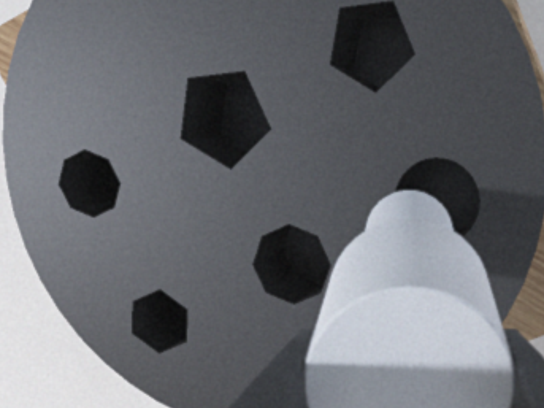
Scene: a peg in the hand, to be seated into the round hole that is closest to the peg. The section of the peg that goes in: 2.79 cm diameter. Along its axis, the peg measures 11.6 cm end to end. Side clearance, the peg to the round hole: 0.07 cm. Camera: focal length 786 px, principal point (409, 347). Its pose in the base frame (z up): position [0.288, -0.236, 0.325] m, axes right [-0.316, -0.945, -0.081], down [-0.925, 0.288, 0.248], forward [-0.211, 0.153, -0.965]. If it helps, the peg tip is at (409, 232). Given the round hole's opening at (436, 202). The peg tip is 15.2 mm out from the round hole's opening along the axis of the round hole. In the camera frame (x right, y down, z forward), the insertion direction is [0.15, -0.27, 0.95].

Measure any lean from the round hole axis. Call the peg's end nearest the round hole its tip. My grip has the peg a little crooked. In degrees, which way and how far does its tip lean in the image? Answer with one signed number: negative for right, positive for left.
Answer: 8°
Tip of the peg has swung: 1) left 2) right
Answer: 1
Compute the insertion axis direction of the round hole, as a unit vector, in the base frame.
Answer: [0.01, -0.07, -1.00]
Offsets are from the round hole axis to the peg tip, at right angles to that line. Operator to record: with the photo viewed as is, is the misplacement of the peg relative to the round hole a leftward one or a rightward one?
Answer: Leftward
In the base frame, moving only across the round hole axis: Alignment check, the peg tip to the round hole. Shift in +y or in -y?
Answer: -y
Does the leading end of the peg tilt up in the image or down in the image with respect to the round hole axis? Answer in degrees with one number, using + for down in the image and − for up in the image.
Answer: -7
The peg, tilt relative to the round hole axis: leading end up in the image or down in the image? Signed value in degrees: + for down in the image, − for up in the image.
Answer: -7
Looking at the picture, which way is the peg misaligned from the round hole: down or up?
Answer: Down
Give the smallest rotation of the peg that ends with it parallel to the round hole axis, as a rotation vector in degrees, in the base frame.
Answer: [-6, 9, -1]
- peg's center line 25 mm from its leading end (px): (409, 253)
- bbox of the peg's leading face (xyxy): [372, 195, 445, 267]
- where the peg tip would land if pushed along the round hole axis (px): (415, 226)
